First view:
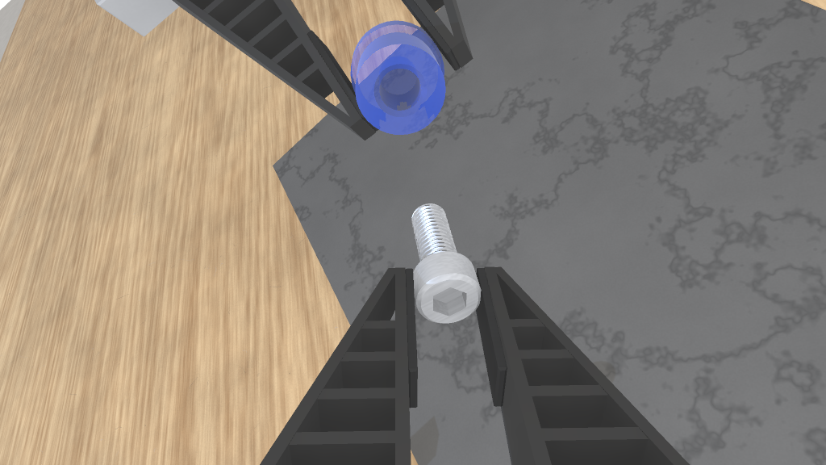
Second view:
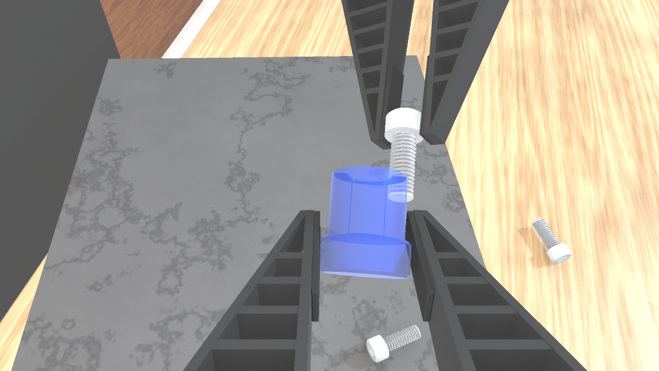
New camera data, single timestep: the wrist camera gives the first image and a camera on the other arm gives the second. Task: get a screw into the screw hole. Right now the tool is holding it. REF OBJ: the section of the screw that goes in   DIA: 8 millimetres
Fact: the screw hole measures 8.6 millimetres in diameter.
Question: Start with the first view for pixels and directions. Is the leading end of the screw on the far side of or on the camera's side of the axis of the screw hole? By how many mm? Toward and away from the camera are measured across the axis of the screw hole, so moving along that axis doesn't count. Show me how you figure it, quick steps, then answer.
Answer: The first view: leading end at x=428, y=217, screw hole at x=400, y=91
The second view: leading end at x=400, y=198, screw hole at x=369, y=176
Let g be the gap along the axis, d the offset away from the first view's camera, and s the offset to the right in the first view
s ≈ 0.9 mm
In the first view it looks 28.2 mm out along the axis: 0.23 g + 0.97 d - 0.02 s = 28.2
In the second view it looks -6.0 mm out along the axis: 0.97 g - 0.23 d - 0.09 s = -6.0
Solving: g = 0.8 mm, d = 28.9 mm
So: far side, 28.9 mm
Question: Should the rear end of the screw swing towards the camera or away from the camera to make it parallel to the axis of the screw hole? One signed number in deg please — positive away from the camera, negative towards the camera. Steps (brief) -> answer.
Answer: Leading end at x=428, y=217
20 mm back along its center line: x=442, y=273
If it were straight, that would be at x=437, y=261
The difference has a component of 13.6 px away from the camera
At about 4.41 px/mm, that's 13.6 / 4.41 = 3.1 mm
Its rear end leans asin(3.1 / 20) = 9° that way, so its leading end points towards the camera
So: -9
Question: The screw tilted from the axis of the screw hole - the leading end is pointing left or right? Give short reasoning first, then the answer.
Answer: Leading end at x=428, y=217
20 mm back along its center line: x=442, y=273
If it were straight, that would be at x=437, y=261
The difference has a component of 3.4 px right
At about 5.12 px/mm, that's 3.4 / 5.12 = 0.7 mm
Its rear end leans asin(0.7 / 20) = 2° that way, so its leading end points left
So: left
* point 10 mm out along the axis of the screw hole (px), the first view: x=402, y=103
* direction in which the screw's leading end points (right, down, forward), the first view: [-0.11, -0.58, 0.81]
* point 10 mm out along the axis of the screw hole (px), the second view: x=372, y=137
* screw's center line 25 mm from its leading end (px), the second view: x=404, y=125
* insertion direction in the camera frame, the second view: [-0.08, 0.97, -0.22]
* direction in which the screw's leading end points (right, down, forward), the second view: [-0.11, 0.92, -0.37]
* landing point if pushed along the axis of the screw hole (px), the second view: x=400, y=200
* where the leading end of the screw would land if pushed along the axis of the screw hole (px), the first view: x=428, y=216
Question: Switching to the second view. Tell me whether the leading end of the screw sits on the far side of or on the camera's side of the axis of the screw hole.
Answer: far side
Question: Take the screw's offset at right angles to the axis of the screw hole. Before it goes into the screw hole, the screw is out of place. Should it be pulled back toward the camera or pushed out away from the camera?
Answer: Pulled back
